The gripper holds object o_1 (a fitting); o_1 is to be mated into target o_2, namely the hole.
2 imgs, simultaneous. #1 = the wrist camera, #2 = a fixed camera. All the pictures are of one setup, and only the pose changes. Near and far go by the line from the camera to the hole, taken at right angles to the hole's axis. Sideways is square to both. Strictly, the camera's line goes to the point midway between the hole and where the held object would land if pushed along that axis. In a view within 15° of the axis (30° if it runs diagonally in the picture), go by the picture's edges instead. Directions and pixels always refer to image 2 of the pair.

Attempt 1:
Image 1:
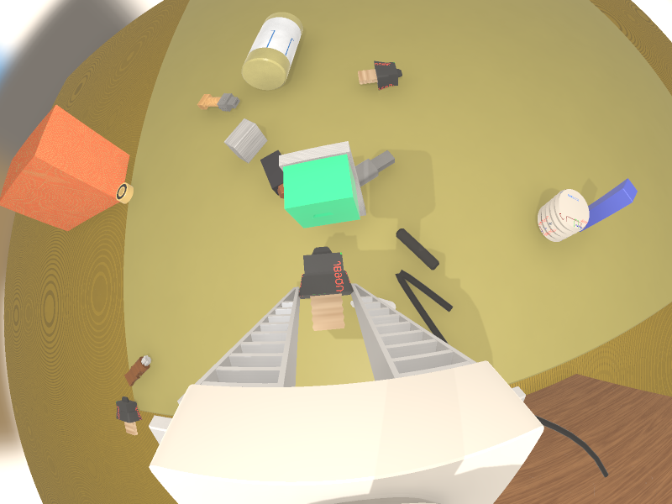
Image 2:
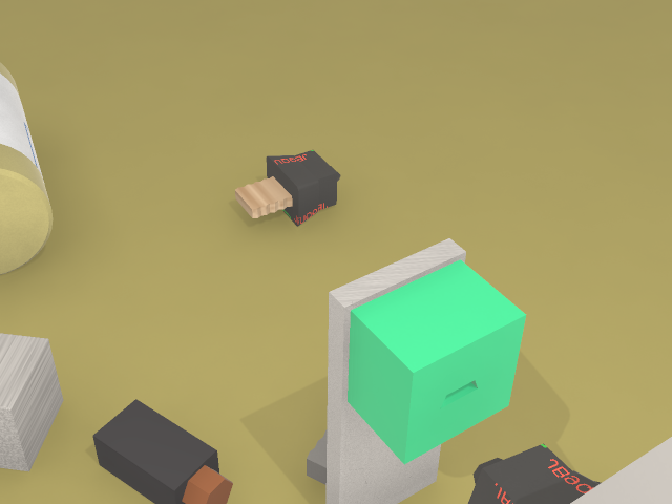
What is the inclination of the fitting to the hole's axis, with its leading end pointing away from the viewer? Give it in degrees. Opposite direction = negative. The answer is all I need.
0.0
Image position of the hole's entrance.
[460, 393]
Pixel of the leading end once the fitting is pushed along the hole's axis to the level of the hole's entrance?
[444, 421]
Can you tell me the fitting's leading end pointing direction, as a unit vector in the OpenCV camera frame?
[-0.56, -0.53, 0.63]
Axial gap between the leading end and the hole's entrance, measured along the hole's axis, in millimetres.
19.0 mm

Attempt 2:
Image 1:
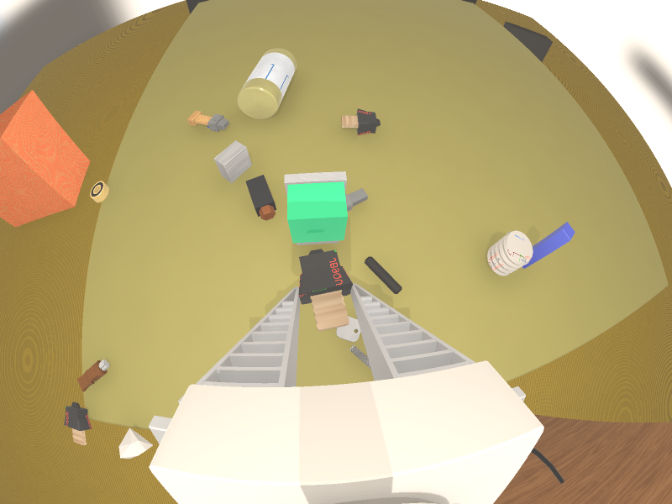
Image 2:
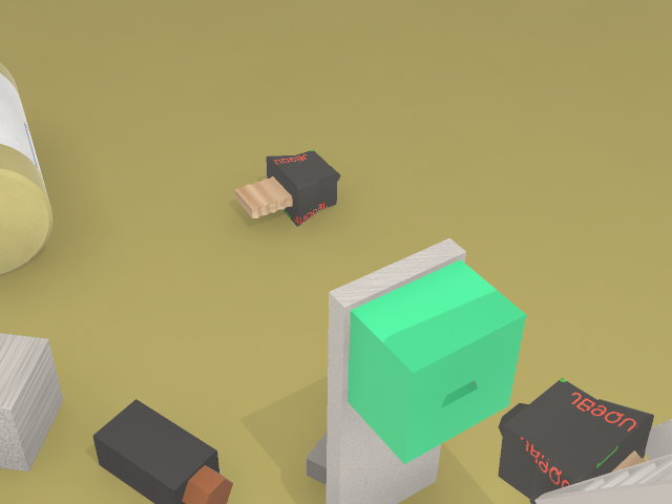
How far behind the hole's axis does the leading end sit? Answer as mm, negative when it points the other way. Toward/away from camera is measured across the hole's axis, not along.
-9.3
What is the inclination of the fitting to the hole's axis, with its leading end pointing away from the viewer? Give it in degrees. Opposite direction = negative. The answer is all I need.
-1.8
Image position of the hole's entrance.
[460, 393]
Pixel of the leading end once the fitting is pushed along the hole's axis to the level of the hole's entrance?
[462, 368]
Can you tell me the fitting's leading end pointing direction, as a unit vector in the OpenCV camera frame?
[-0.68, -0.43, 0.60]
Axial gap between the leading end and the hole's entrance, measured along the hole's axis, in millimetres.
20.2 mm

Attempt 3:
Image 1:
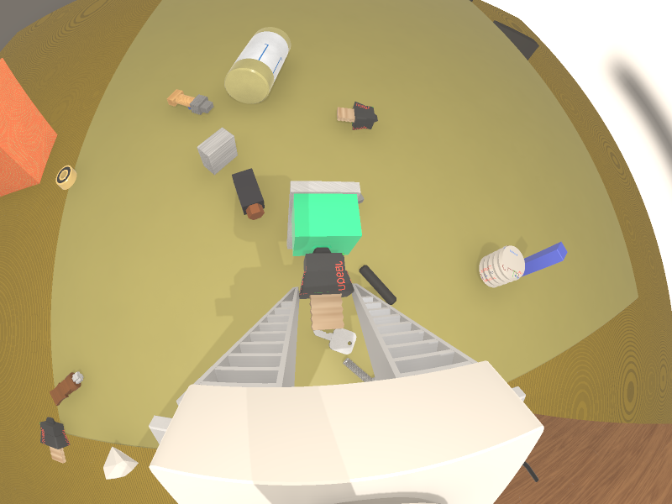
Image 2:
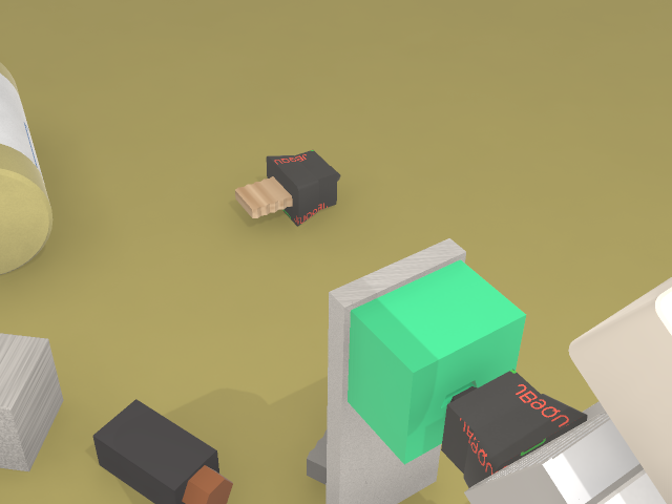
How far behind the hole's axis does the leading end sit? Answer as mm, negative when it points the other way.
0.0
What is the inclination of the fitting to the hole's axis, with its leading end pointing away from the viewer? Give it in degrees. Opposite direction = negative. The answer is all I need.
0.2
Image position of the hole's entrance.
[460, 393]
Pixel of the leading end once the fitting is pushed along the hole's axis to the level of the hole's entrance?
[460, 393]
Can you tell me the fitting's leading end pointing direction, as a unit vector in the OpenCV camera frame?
[-0.56, -0.54, 0.63]
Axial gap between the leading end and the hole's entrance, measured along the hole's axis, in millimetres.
0.9 mm

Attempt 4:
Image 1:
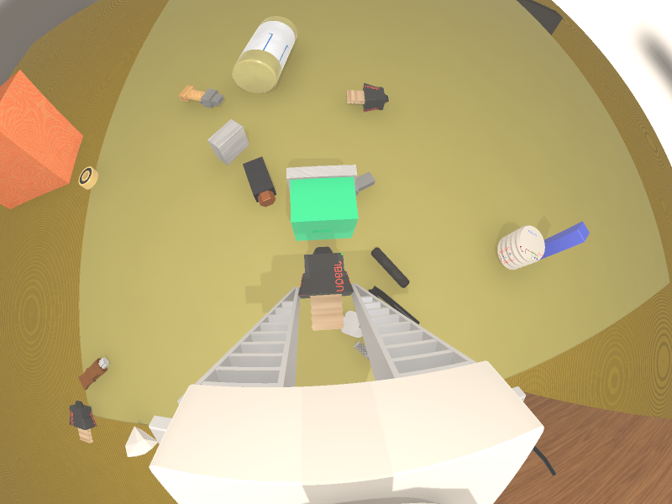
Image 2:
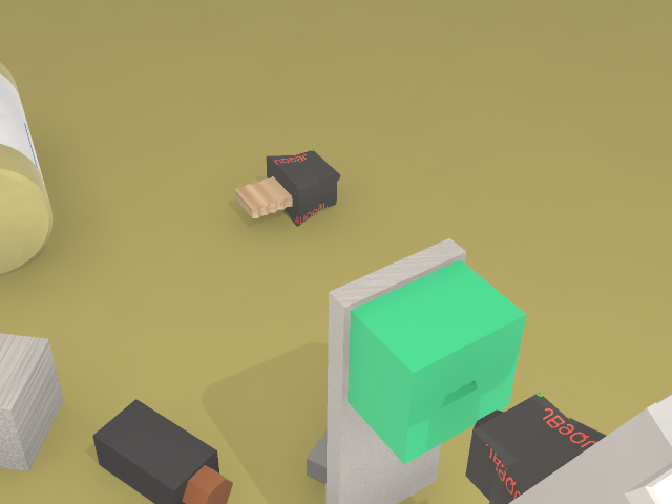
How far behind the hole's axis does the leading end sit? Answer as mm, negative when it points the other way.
0.0
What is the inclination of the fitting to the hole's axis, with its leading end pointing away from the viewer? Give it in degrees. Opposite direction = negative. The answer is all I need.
0.0
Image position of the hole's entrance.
[460, 393]
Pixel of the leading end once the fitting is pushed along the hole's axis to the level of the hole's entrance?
[460, 393]
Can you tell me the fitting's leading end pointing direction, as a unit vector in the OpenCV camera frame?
[-0.56, -0.53, 0.63]
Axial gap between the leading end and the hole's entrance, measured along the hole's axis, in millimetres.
11.6 mm
